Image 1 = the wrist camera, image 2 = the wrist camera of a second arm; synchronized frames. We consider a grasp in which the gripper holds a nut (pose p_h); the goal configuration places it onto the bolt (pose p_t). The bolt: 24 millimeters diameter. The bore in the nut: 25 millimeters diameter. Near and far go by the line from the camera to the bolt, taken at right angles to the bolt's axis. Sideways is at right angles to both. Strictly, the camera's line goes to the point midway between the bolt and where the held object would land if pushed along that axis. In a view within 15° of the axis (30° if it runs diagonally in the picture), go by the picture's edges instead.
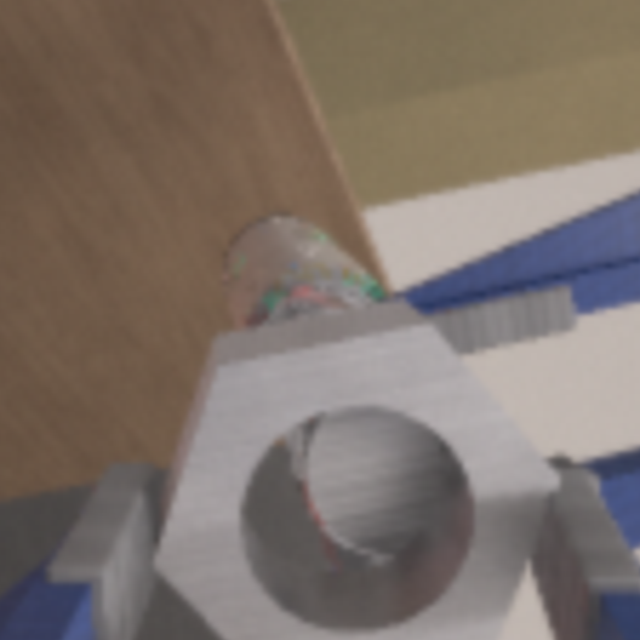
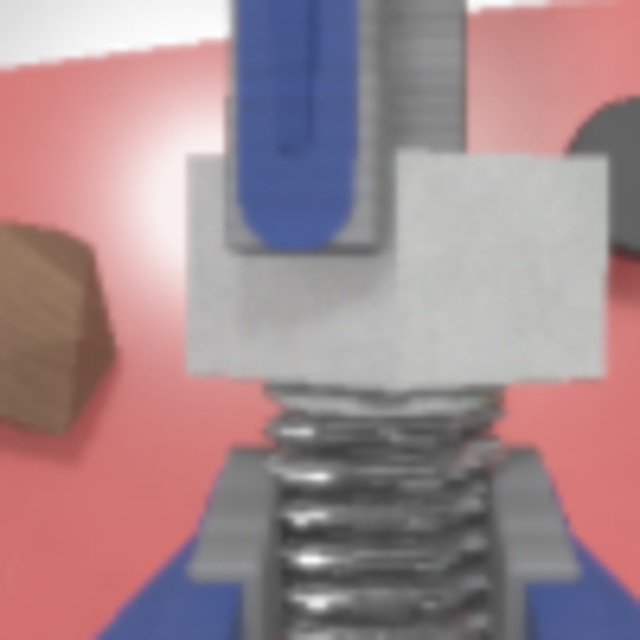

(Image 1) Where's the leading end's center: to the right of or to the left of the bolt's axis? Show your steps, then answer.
Leading end at [339, 473], bolt at [396, 468]
Gap along the axis ≈ 0.5 mm
Pushed straight on, it lands at [339, 472]
Its miss has a component of 53.2 px left
Scale that way ≈ 8.38 px/mm
Offset = 53.2 / 8.38 = 6.3 mm
Final answer: Left
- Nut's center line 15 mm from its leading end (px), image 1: [353, 507]
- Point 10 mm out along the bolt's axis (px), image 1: [409, 490]
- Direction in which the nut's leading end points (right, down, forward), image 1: [-0.07, -0.25, 0.96]
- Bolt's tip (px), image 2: [384, 377]
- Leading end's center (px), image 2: [393, 364]
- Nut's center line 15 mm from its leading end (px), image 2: [395, 211]
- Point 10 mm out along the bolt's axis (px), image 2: [384, 271]
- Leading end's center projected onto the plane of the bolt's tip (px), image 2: [393, 369]
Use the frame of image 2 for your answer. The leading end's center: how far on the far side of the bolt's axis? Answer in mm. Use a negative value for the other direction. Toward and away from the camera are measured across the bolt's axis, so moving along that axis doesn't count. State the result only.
6.9
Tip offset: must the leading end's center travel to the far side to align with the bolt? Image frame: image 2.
No
